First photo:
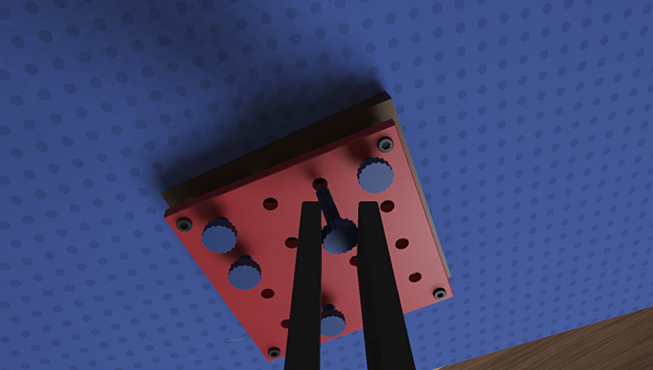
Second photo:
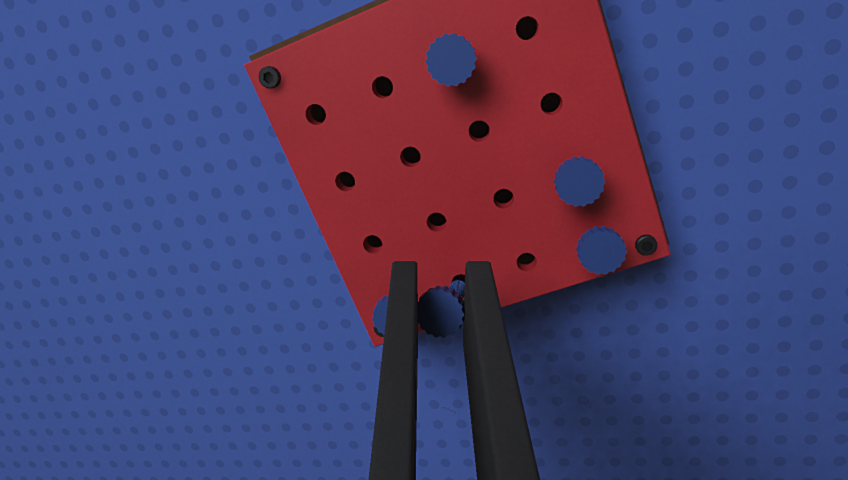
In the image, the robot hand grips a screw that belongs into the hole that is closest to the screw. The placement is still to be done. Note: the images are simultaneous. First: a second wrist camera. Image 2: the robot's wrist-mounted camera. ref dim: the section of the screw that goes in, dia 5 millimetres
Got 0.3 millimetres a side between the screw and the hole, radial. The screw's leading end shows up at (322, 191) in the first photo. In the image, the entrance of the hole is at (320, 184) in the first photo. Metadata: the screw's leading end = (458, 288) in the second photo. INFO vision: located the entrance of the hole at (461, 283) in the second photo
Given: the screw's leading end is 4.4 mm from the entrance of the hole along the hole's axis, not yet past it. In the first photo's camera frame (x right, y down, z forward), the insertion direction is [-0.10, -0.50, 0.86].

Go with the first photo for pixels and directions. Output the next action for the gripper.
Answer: Tilt the screw's back end 7.7 deg left and 10.2 deg toward the camera, pivoting on its tip. Then guide it straight in.
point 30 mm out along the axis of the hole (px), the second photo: (456, 333)
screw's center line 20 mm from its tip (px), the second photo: (442, 308)
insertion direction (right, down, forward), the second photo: [0.10, -0.33, 0.94]
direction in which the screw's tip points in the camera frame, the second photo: [0.25, -0.17, 0.95]
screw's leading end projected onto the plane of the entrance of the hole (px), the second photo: (459, 282)
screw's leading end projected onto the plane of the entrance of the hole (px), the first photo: (321, 185)
